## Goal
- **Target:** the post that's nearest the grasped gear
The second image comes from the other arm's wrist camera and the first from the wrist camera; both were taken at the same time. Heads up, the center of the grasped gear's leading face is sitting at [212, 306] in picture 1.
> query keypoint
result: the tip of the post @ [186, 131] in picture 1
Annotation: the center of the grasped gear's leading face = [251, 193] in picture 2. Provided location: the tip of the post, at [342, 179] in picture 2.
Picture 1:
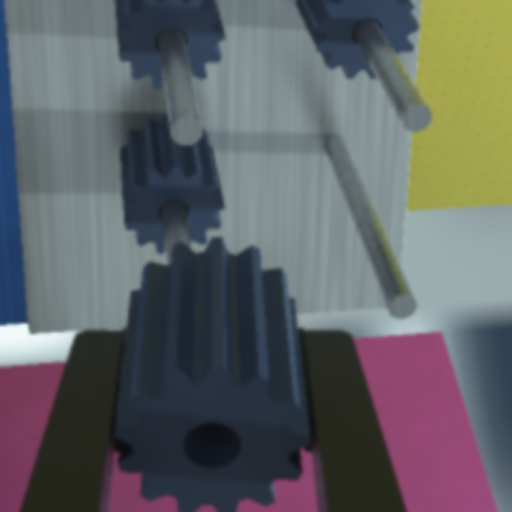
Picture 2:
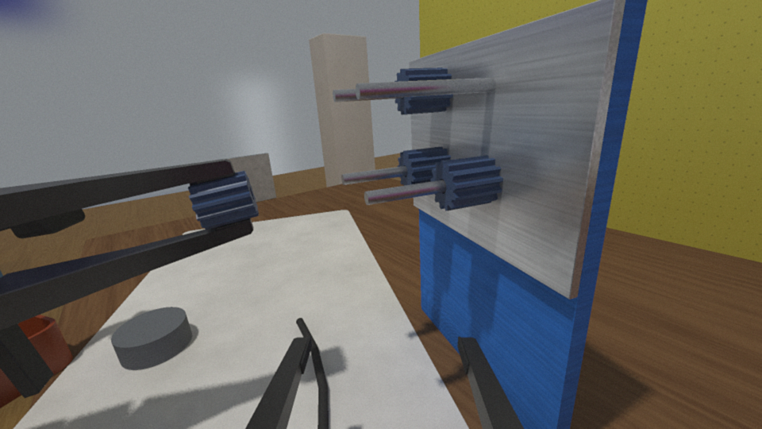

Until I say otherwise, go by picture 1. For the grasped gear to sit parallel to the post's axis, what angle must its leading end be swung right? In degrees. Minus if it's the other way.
-6
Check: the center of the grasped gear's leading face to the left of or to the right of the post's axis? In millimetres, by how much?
0.7 mm left
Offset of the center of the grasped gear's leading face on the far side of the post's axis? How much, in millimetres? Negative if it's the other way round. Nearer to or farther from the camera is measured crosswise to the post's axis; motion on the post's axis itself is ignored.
0.6
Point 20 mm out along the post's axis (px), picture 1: [198, 197]
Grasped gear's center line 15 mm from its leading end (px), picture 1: [212, 389]
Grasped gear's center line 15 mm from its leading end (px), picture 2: [218, 201]
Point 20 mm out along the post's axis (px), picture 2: [303, 184]
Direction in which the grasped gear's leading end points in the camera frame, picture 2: [0.92, -0.27, 0.27]
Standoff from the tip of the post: 44.5 mm
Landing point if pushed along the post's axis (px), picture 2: [343, 180]
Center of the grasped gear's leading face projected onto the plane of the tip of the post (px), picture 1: [183, 135]
